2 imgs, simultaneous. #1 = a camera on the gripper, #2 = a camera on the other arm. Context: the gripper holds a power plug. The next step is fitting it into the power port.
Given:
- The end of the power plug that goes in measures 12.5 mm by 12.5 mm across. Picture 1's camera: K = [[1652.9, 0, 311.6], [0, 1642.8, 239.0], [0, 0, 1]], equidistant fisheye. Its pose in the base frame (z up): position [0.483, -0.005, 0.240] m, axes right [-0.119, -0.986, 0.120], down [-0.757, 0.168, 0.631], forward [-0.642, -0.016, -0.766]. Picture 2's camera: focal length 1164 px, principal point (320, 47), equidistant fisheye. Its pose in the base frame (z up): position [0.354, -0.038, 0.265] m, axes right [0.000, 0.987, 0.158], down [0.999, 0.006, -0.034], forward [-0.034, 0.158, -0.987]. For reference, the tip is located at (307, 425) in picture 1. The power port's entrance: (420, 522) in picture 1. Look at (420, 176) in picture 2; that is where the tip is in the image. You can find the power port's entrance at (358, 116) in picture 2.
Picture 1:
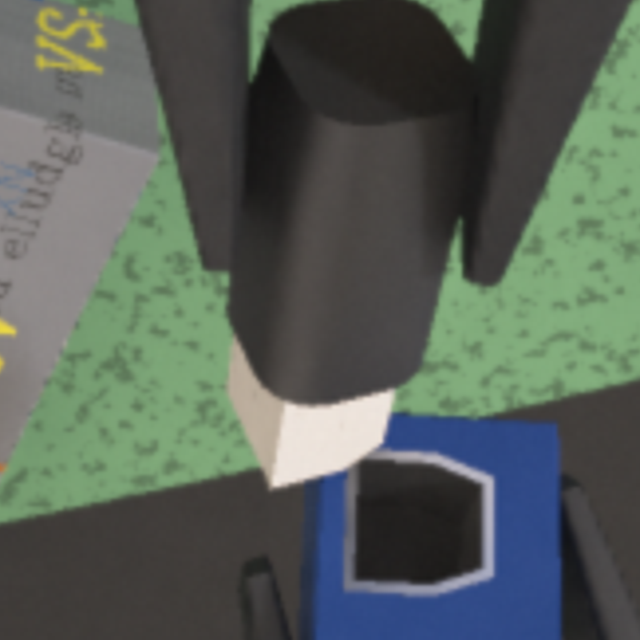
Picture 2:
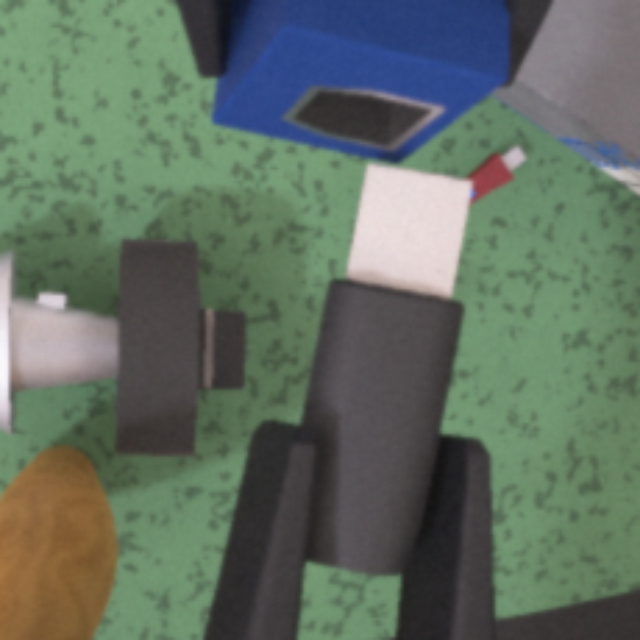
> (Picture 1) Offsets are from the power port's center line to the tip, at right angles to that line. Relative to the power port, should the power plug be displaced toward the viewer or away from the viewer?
Toward the viewer

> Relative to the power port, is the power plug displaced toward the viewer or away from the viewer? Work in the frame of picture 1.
Away from the viewer

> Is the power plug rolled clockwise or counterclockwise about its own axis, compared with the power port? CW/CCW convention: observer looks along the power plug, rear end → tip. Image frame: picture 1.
Counterclockwise

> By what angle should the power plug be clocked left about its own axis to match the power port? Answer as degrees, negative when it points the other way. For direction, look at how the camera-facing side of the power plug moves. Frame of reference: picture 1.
22.5

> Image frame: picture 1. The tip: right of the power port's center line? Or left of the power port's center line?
Left

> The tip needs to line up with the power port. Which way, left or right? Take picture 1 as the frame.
Right

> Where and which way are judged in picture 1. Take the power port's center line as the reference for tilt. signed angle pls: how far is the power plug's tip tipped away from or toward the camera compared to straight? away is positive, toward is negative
-16.1°

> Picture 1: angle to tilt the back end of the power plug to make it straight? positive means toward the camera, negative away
+16.1°

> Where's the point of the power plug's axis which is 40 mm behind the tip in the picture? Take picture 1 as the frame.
(360, 126)

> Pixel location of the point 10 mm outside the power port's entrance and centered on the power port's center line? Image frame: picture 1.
(436, 490)

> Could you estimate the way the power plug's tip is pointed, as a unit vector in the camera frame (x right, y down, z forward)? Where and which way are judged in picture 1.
[-0.11, 0.70, 0.71]

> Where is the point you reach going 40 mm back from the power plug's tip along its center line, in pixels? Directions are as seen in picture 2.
(356, 496)

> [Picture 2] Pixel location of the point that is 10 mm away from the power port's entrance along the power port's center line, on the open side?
(351, 200)

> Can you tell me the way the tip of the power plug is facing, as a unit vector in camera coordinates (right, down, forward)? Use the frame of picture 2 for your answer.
[0.20, -0.96, 0.18]

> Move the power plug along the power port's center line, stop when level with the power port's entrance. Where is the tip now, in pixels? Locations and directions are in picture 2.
(421, 161)

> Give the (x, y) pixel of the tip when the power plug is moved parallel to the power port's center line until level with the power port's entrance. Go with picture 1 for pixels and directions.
(305, 432)
